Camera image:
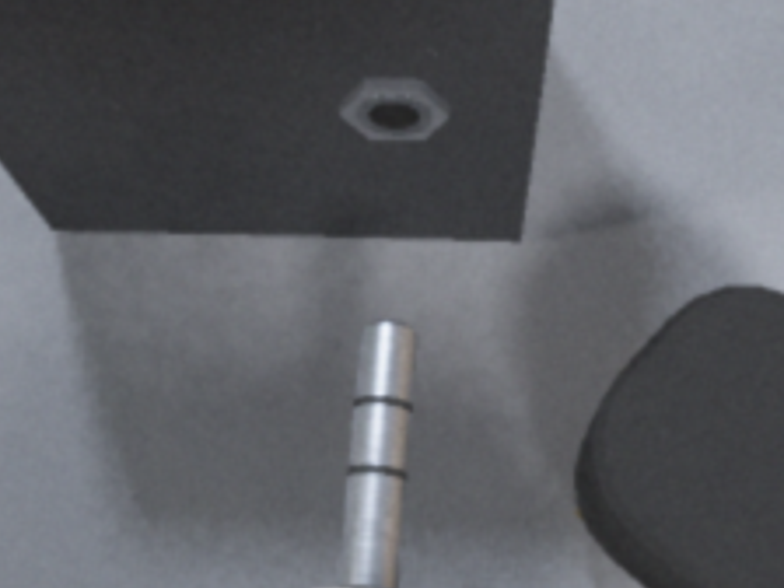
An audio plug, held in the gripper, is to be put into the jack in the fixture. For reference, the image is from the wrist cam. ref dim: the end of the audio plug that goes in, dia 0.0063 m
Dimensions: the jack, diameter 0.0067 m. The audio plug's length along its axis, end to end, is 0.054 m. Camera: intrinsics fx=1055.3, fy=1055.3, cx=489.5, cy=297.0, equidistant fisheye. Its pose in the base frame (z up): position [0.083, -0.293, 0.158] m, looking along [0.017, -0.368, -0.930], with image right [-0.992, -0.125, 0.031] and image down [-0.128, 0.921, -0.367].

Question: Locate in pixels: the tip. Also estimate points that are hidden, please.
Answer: [390, 326]
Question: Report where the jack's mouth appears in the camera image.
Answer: [394, 115]
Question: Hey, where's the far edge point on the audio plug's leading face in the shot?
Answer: [390, 332]
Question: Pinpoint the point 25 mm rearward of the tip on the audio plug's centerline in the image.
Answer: [371, 550]
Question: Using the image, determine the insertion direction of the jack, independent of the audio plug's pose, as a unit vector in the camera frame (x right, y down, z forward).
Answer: [0.02, -0.93, 0.37]
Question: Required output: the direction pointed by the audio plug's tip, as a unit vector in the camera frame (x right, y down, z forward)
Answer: [0.05, -0.92, 0.38]
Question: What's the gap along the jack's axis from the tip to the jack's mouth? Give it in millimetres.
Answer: 30.7 mm
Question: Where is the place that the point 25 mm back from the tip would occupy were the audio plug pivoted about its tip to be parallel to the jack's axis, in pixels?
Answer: [379, 551]
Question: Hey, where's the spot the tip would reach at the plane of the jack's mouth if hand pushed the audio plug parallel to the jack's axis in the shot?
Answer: [405, 91]
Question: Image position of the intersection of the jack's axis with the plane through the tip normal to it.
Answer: [379, 343]
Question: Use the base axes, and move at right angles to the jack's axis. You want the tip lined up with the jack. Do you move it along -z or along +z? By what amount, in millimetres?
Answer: -z, 6.0 mm
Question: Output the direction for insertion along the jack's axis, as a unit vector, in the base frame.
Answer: [0.11, -0.99, 0.00]
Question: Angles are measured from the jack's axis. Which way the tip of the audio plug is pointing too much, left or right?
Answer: It points too much to the right.
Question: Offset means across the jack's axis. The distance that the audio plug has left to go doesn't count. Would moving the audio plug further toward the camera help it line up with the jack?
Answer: No
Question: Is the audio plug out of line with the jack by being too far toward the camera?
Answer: Yes
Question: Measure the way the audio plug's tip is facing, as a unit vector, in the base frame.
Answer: [0.07, -1.00, -0.01]
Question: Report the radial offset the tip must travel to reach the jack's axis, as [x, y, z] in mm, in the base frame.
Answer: [1.6, 0.2, -6.0]
